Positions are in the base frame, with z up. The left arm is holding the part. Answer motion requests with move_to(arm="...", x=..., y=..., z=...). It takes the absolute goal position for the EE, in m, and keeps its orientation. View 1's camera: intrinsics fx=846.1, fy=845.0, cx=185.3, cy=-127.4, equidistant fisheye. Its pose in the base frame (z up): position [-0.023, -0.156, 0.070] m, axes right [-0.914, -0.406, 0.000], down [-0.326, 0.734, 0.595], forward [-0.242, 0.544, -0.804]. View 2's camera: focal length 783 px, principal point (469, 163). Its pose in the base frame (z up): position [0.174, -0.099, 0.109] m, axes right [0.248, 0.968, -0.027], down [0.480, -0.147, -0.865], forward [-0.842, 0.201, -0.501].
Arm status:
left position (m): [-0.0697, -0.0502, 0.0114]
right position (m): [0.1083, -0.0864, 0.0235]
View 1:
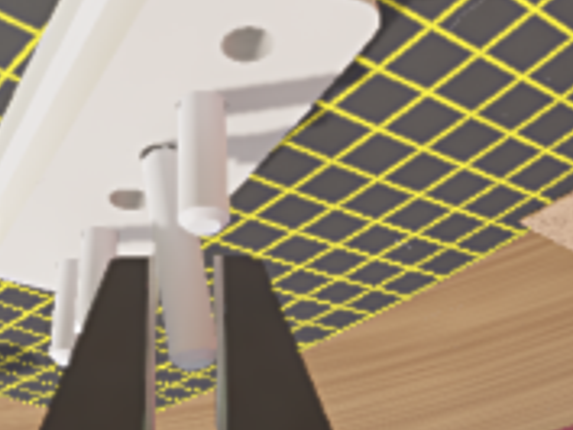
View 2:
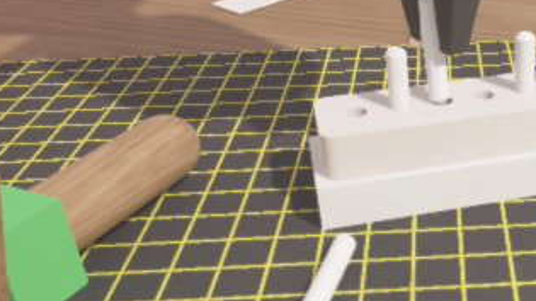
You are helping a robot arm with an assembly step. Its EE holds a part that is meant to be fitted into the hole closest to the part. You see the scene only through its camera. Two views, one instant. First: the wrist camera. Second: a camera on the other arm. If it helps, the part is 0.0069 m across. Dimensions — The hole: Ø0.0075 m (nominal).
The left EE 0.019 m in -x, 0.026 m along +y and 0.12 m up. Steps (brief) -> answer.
Now at [-0.0697, -0.0502, 0.0114]
Move by [-0.0190, 0.0260, 0.1200]
x: -0.0697 - 0.0190 = -0.0887
y: -0.0502 + 0.0260 = -0.0242
z: 0.0114 + 0.1200 = 0.1314
=> move_to(arm="left", x=-0.0887, y=-0.0242, z=0.1314)
